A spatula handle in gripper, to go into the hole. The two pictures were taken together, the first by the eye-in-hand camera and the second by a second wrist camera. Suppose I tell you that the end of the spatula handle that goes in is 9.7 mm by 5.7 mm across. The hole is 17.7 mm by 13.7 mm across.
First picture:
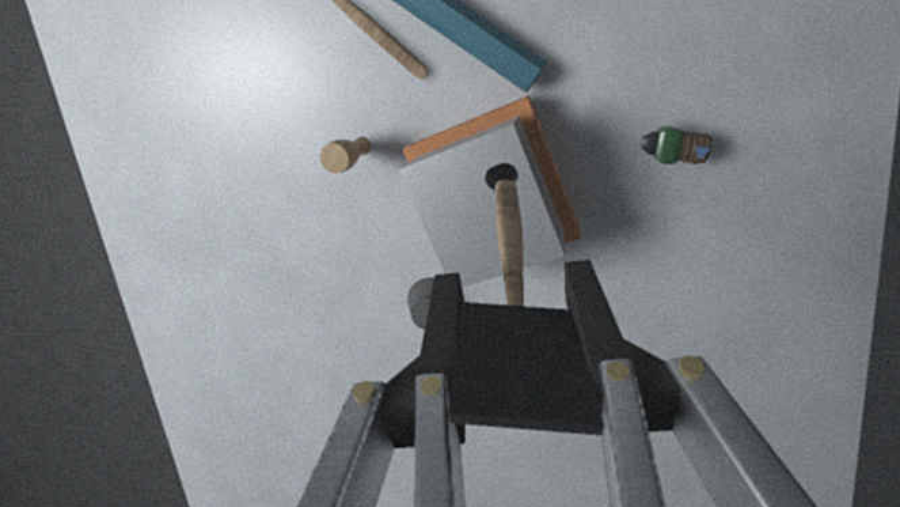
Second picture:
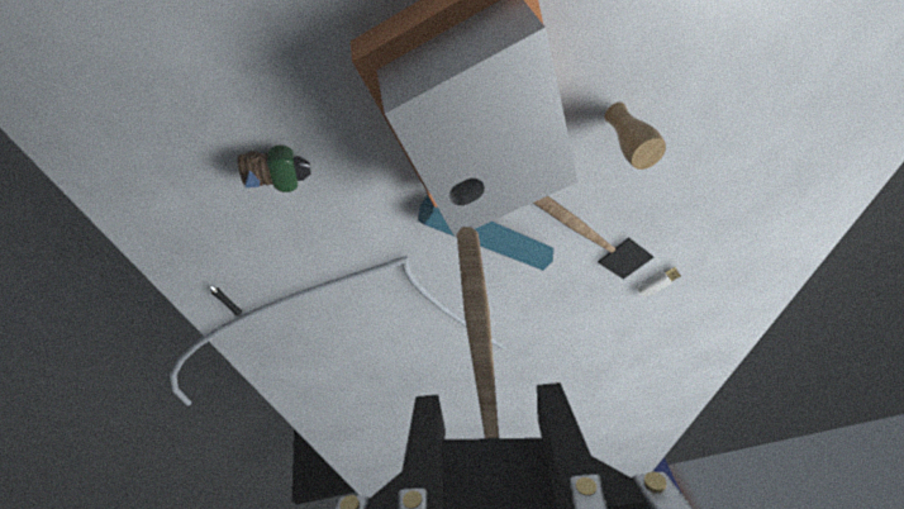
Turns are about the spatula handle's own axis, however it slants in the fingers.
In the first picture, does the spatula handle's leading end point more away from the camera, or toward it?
Away
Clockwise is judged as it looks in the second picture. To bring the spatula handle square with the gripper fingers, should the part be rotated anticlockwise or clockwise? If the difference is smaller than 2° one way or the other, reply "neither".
Anticlockwise
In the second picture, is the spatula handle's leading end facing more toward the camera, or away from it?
Away
